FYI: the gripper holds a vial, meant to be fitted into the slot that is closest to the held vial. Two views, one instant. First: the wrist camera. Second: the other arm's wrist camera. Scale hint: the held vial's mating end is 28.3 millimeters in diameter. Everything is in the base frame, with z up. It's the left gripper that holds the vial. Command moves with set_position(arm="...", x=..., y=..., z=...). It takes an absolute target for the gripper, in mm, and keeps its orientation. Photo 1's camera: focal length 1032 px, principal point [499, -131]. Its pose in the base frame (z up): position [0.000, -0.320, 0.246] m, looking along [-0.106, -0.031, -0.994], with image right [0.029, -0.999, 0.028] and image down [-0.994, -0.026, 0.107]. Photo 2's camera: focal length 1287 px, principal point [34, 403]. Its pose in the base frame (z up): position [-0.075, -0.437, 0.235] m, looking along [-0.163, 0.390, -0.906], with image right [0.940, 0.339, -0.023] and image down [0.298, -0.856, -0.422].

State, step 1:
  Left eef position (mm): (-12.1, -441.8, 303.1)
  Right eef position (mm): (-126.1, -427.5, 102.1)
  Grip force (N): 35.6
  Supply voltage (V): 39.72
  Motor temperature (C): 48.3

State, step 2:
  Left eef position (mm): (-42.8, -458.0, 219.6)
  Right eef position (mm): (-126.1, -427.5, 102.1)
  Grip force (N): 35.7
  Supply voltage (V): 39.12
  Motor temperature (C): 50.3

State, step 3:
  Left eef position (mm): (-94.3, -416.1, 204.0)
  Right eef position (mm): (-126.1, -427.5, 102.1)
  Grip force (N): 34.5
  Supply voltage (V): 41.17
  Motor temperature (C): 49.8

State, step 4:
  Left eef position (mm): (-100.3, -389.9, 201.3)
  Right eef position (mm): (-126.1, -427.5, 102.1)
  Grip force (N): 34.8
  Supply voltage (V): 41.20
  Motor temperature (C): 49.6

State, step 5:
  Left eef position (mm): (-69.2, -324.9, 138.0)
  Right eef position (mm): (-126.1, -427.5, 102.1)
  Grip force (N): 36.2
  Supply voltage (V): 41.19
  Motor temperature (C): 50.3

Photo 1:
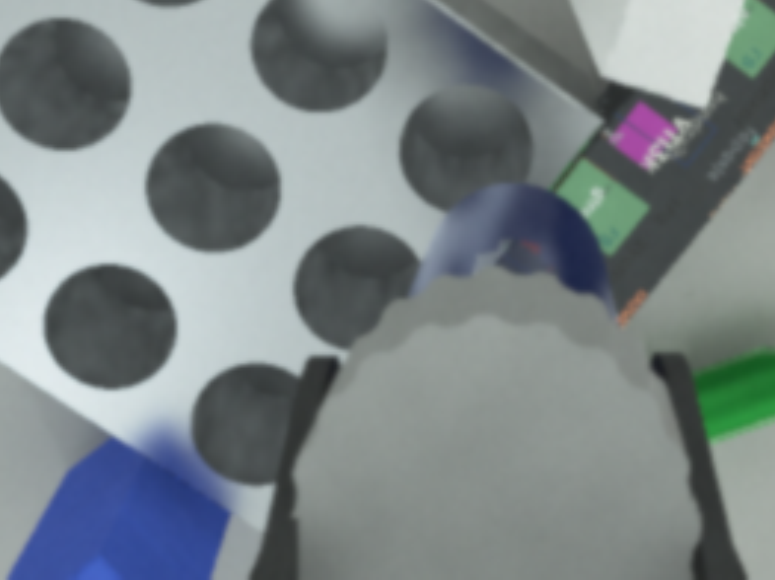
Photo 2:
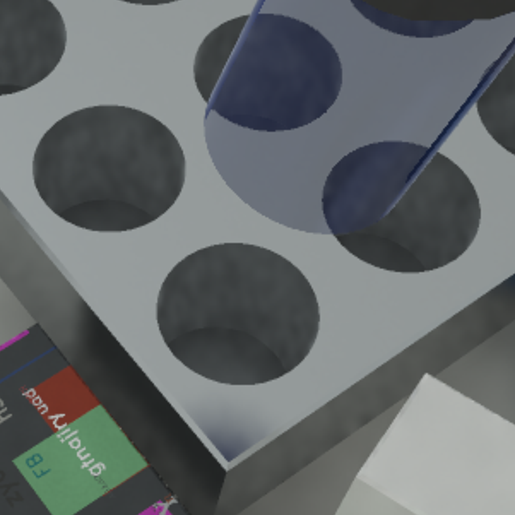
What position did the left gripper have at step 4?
(-100.3, -389.9, 201.3)

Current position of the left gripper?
(-69.2, -324.9, 138.0)

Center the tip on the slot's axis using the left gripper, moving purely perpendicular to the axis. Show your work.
Now at (-69.2, -324.9, 138.0)
Move by (-3.8, 7.7, 0.0)
x: -69.2 - 3.8 = -73.0
y: -324.9 + 7.7 = -317.2
z: 138.0 + 0.0 = 138.0
=> set_position(arm="left", x=-73.0, y=-317.2, z=138.0)

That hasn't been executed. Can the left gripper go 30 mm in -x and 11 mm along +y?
set_position(arm="left", x=-99.2, y=-313.9, z=138.0)
